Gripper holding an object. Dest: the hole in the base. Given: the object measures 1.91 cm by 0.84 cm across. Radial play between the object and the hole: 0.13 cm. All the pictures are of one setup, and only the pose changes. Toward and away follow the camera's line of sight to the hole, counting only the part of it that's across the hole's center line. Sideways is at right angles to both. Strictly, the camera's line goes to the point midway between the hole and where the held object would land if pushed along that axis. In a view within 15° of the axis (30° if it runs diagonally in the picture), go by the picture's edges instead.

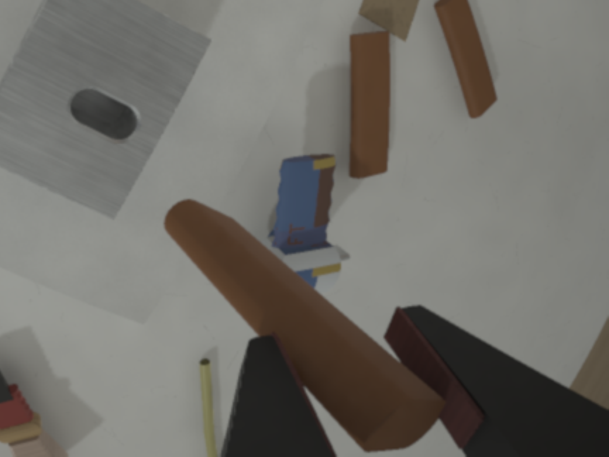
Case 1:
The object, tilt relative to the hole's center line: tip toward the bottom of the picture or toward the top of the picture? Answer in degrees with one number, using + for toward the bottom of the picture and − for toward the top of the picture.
-6

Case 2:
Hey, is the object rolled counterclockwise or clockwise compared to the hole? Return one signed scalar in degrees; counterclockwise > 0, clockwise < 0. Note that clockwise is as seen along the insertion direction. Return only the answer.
-3

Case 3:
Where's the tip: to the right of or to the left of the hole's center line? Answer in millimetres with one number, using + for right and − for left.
11

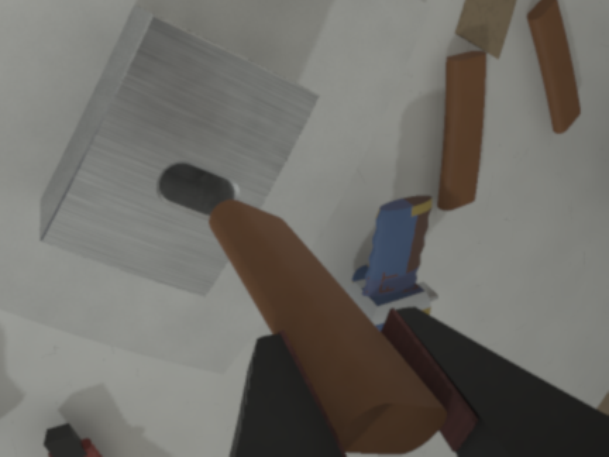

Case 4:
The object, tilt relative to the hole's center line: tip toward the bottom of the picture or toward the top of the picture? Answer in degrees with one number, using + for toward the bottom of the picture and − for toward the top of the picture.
0

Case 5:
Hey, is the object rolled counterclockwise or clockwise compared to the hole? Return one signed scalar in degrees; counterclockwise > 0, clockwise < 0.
-1

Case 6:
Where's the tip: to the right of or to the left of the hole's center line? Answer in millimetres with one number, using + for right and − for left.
2

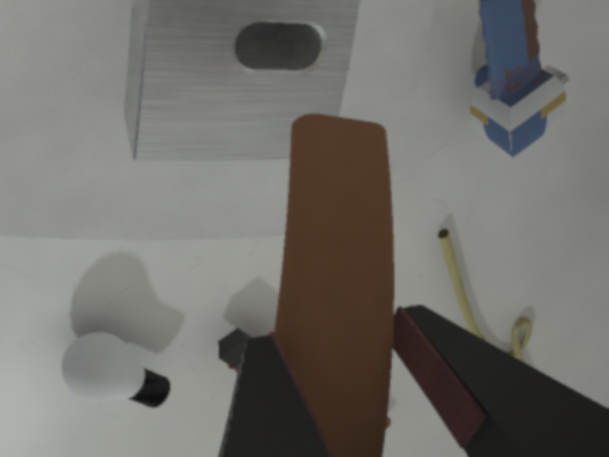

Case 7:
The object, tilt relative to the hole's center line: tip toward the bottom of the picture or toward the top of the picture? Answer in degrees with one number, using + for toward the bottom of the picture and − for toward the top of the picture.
-27

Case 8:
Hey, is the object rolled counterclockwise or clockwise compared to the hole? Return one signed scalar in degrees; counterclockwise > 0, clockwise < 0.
1

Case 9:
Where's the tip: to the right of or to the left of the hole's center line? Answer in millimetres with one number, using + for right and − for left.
3

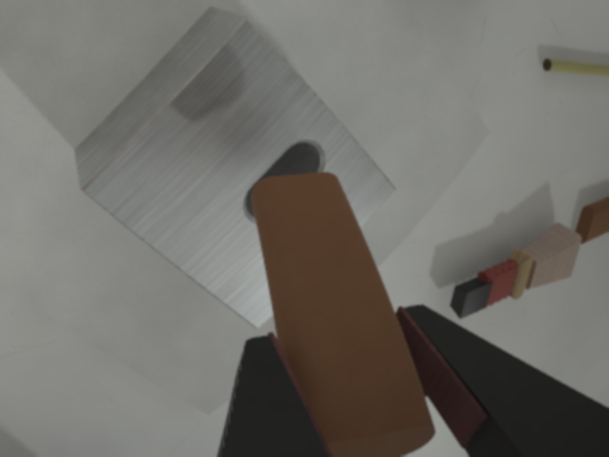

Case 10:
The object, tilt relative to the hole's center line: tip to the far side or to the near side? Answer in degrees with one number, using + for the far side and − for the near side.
1

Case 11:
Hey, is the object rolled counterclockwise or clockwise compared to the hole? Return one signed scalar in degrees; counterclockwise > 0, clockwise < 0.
-41

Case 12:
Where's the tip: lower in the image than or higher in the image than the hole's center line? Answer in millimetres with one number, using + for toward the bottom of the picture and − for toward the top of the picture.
0

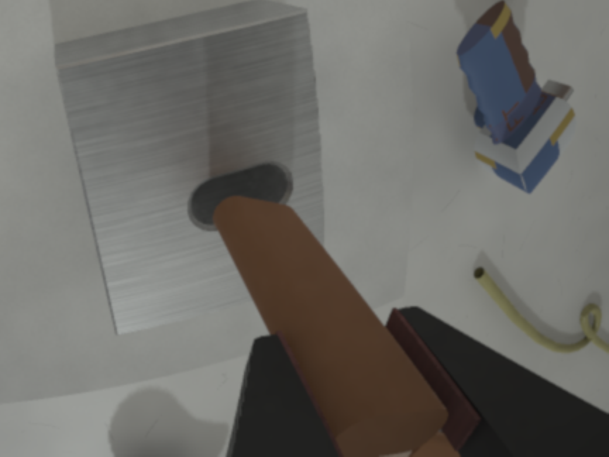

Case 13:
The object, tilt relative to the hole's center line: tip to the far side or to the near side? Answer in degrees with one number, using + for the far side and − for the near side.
-1

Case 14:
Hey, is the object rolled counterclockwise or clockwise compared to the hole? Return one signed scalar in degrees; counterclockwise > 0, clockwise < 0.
-27

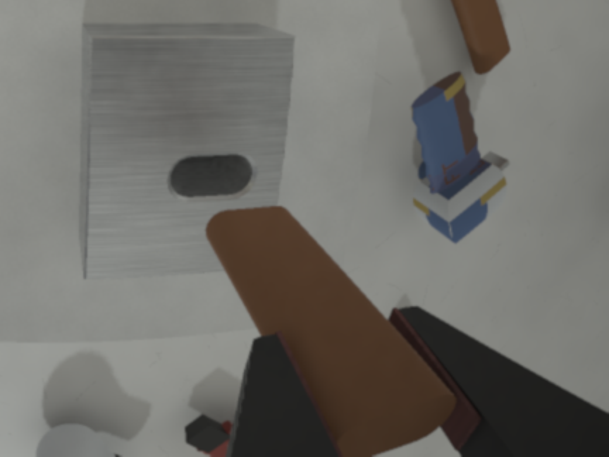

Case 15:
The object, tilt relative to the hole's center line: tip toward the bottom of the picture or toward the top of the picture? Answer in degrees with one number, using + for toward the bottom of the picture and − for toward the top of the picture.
0

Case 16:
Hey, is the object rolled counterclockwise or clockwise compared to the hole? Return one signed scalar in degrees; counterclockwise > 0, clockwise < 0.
0

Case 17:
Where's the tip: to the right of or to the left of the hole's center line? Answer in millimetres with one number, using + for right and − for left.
0

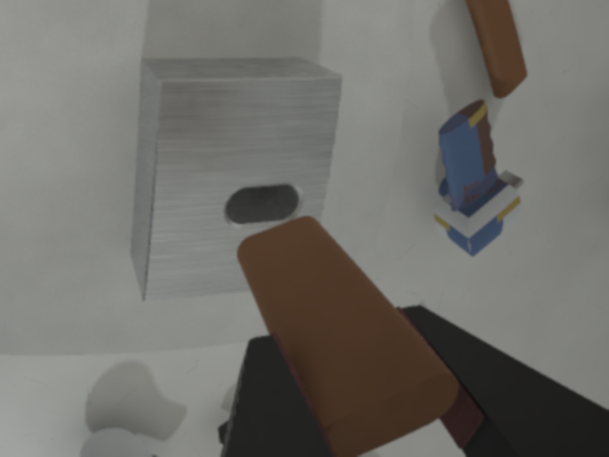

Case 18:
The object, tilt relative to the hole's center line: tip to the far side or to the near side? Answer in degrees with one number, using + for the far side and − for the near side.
12

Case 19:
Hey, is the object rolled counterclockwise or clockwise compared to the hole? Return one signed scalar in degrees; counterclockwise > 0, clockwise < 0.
20

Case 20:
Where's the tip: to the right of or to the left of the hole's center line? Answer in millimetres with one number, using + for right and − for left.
-3

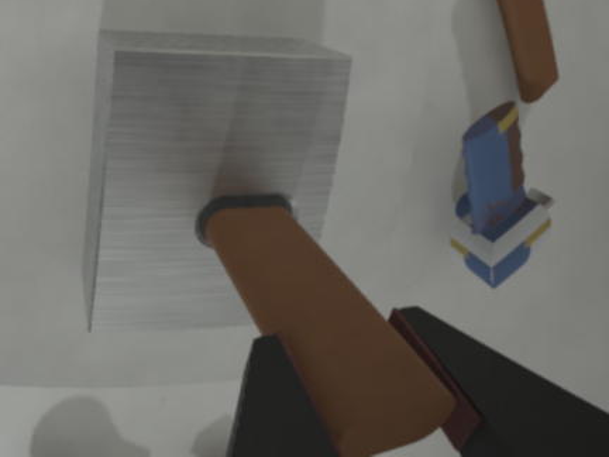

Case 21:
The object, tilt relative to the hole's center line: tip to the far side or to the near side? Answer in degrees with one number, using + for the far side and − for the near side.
0

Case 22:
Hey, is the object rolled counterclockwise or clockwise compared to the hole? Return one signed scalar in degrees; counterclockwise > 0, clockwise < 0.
0

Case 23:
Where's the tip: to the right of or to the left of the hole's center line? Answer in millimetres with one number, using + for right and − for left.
0
